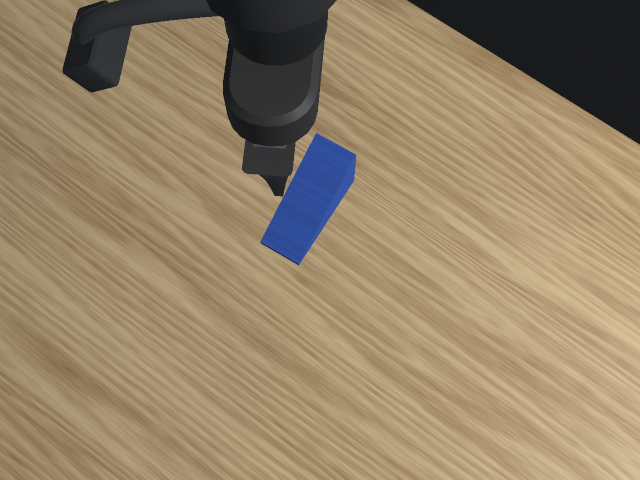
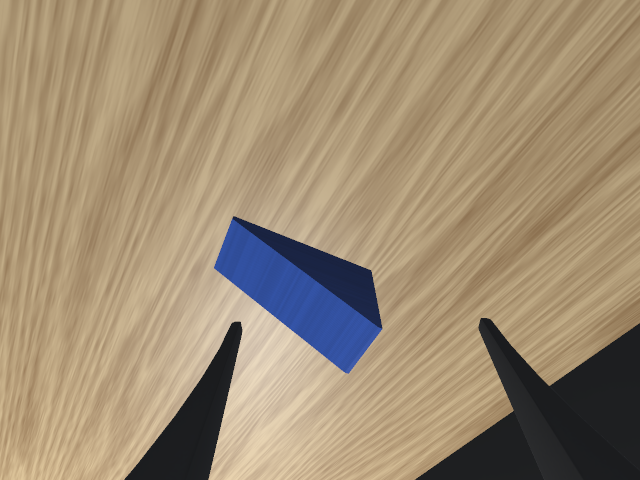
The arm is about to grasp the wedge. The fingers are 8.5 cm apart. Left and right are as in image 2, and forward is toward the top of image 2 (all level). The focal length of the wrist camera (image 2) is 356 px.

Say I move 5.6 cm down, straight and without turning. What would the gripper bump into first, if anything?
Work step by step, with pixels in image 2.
Path of the gripper's tip: (359, 324) to (350, 243)
Height above the table: 6.0 cm to 0.4 cm
After 4.7 cm, a finger hits the wedge at (261, 258).
Answer: The wedge

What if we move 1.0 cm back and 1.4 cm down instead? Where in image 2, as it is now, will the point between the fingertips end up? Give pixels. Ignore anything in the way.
(355, 319)

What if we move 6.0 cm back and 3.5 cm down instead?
(347, 361)

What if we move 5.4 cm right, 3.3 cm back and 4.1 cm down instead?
(457, 315)

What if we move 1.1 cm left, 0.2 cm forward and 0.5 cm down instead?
(327, 309)

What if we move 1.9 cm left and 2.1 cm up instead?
(302, 372)

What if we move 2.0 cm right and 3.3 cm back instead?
(404, 384)

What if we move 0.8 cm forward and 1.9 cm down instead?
(356, 274)

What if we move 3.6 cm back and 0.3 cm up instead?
(354, 395)
